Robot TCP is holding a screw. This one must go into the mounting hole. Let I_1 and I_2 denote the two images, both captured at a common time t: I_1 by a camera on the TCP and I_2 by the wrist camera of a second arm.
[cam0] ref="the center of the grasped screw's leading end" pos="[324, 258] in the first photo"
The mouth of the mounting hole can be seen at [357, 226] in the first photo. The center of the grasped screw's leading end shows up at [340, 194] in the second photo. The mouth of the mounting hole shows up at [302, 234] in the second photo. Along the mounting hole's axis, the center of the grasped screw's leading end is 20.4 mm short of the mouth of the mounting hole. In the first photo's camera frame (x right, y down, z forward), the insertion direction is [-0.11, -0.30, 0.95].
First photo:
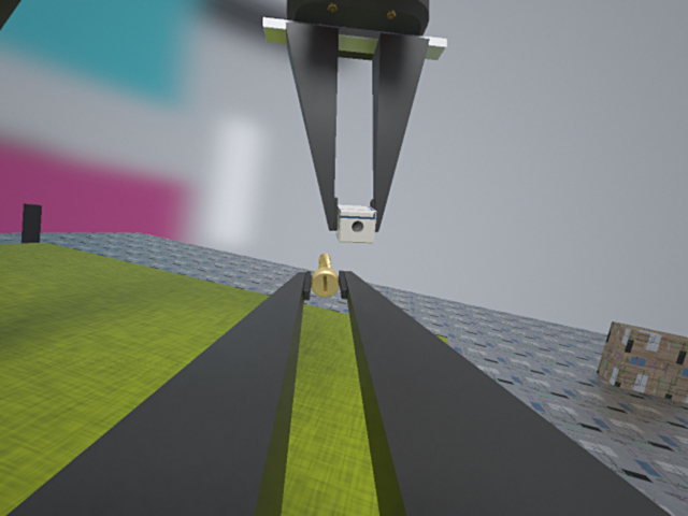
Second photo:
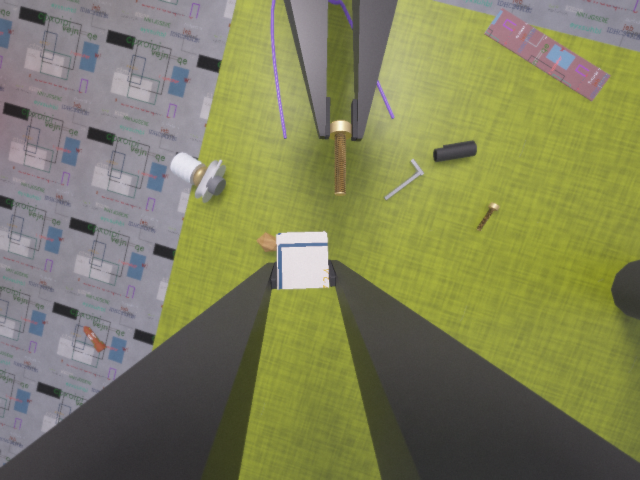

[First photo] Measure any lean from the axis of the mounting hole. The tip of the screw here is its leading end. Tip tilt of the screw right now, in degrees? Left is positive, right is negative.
-2.4°

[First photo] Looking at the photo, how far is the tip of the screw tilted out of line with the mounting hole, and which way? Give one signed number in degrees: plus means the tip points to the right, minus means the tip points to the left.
2.4°

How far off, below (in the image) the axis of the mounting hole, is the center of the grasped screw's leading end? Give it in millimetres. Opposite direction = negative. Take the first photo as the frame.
12

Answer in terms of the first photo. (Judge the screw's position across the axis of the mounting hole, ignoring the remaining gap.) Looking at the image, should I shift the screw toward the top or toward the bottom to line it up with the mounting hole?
Shift it toward the top of the image.
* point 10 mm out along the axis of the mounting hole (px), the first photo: [360, 230]
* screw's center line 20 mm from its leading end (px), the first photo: [324, 271]
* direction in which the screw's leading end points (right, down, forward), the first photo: [-0.07, -0.30, 0.95]
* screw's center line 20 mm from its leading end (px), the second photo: [340, 155]
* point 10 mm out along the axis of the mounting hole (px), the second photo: [301, 211]
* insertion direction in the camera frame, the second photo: [0.03, 1.00, -0.08]
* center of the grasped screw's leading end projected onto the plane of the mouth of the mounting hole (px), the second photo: [341, 235]
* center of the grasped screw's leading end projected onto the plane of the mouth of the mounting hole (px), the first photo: [322, 248]

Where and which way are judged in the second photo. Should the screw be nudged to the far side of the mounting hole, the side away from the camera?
No
